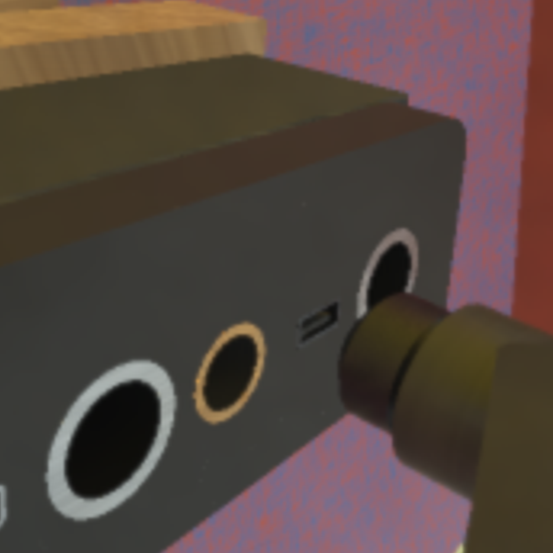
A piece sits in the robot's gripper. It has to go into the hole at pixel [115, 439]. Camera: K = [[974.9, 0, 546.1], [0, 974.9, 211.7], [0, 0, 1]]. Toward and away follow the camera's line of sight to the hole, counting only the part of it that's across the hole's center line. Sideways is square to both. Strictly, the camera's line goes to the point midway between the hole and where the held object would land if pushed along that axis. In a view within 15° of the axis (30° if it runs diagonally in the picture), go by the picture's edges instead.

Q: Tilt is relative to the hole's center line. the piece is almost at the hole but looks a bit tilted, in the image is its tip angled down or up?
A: its tip is angled up.
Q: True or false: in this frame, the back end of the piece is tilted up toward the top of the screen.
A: False
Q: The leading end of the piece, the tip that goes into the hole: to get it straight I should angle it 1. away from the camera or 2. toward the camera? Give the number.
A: 2
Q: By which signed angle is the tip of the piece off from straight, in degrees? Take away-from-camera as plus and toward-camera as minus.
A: +5°
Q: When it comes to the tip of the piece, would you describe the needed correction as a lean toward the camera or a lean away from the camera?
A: Toward
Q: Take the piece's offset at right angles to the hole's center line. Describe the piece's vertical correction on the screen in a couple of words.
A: Move it down
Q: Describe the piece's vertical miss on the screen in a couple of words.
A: Too far up
